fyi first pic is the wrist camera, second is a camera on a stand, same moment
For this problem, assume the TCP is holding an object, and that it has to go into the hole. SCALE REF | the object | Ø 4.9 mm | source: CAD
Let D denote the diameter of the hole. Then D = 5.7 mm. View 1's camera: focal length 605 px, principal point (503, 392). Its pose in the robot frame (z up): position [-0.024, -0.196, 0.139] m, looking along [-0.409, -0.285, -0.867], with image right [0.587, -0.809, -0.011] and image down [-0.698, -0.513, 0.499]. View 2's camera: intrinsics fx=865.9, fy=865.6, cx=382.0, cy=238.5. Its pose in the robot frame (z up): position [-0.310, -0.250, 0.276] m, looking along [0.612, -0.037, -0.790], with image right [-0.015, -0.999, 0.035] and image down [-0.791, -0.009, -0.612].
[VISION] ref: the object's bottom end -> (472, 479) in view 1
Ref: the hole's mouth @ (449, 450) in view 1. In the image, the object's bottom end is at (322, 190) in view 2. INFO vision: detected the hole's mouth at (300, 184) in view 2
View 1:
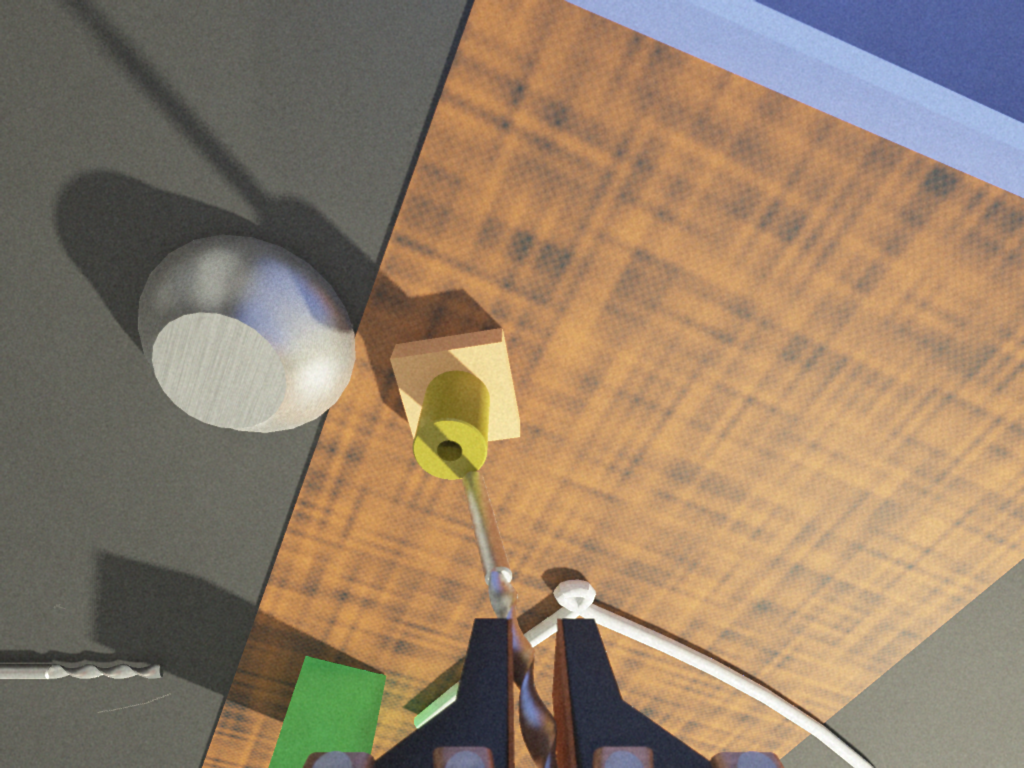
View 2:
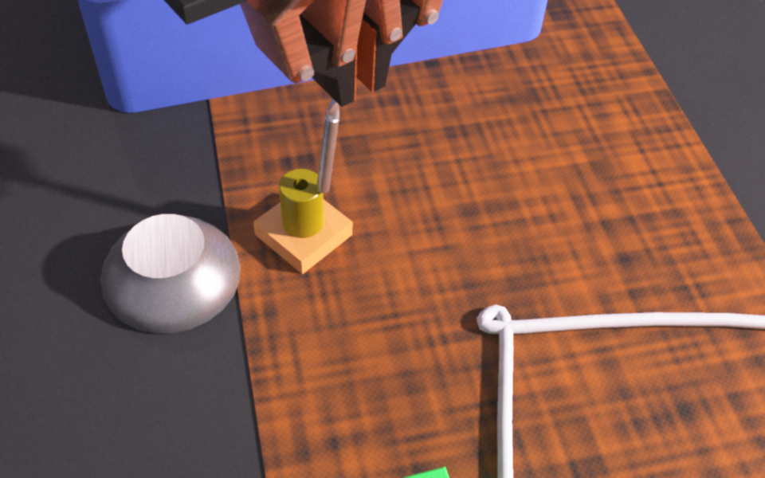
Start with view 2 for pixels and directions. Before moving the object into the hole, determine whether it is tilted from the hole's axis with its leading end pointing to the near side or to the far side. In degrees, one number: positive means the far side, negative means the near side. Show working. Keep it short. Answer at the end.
Leading end at (322, 190)
30 mm back along its center line: (331, 123)
If it were straight, that would be at (321, 133)
The difference has a component of 10.8 px to the far side
At about 2.05 px/mm, that's 10.8 / 2.05 = 5.3 mm
Its back end leans asin(5.3 / 30) = 10° that way, so its leading end points to the near side
Answer: -10
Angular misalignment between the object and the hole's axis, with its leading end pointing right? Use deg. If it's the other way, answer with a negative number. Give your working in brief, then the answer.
Leading end at (322, 190)
30 mm back along its center line: (331, 123)
If it were straight, that would be at (321, 133)
The difference has a component of 11.1 px right
At about 2.88 px/mm, that's 11.1 / 2.88 = 3.9 mm
Its back end leans asin(3.9 / 30) = 7° that way, so its leading end points left
Answer: -7
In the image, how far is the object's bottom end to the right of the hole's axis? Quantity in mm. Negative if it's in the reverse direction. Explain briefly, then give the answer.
Leading end at (322, 190), hole at (300, 184)
Gap along the axis ≈ 0.6 mm
Pushed straight in, it lands at (322, 191)
Its miss has a component of 21.7 px right
Scale that way ≈ 2.68 px/mm
Offset = 21.7 / 2.68 = 8.1 mm
Answer: 8.1
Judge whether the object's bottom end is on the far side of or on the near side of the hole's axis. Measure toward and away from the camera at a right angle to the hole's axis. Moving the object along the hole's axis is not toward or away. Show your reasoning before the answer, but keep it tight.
View 2: leading end at (322, 190), hole at (300, 184)
View 1: leading end at (472, 479), hole at (449, 450)
Let g be the gap along the axis, d the offset away from view 2's camera, and s the offset to the right in view 2
s ≈ 8.1 mm
In view 2 it looks -2.5 mm out along the axis: 0.66 g + 0.75 d - 0.01 s = -2.5
In view 1 it looks 5.6 mm out along the axis: 0.59 g - 0.75 d + 0.31 s = 5.6
Solving: g = 0.5 mm, d = -3.7 mm
Answer: near side
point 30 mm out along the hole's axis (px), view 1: (434, 549)
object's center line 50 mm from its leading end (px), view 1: (520, 659)
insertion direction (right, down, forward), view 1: [0.01, -0.50, 0.87]
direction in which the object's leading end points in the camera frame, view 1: [-0.19, -0.42, 0.89]
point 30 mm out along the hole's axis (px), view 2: (297, 127)
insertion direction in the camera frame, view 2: [-0.03, 0.61, 0.79]
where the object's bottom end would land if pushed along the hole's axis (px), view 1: (472, 477)
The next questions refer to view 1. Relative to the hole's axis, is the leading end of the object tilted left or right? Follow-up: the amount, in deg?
left, 11°
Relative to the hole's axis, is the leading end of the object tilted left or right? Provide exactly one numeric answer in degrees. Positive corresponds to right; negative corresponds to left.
-11
